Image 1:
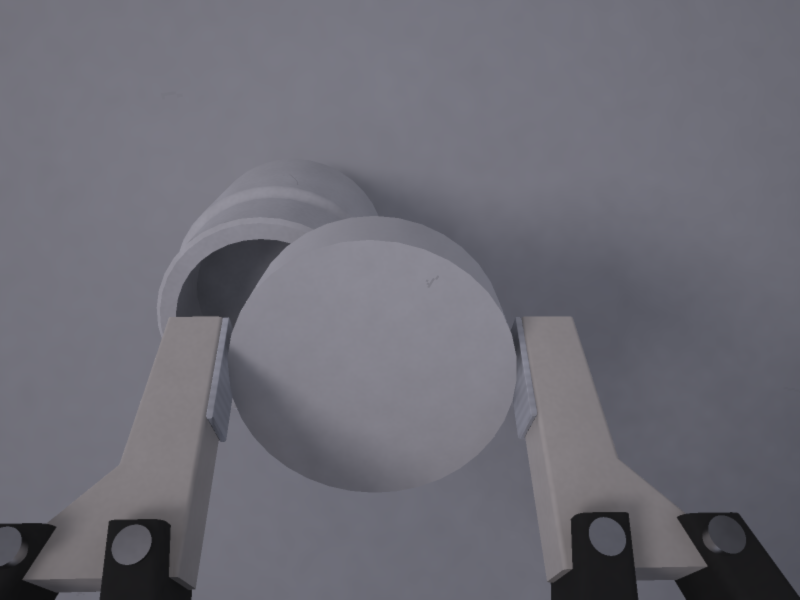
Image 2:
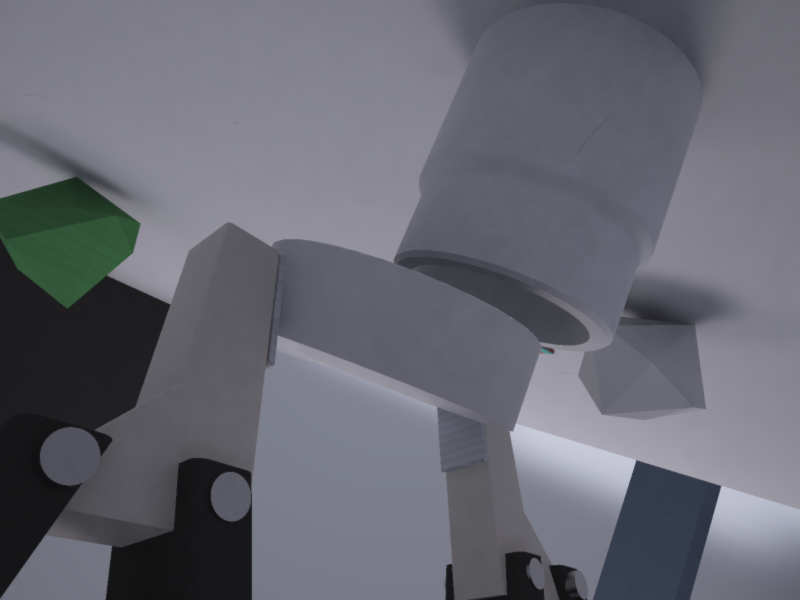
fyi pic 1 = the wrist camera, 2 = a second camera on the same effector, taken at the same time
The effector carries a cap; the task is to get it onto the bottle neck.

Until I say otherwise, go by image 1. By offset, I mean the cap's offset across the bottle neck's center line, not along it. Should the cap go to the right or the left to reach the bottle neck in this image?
The left
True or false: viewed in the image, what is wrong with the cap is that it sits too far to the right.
True
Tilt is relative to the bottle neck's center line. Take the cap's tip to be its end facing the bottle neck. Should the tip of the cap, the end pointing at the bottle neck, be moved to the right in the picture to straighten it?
No
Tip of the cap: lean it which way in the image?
Left
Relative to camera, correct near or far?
Far
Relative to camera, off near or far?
Near
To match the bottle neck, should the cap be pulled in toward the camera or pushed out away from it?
Pushed out
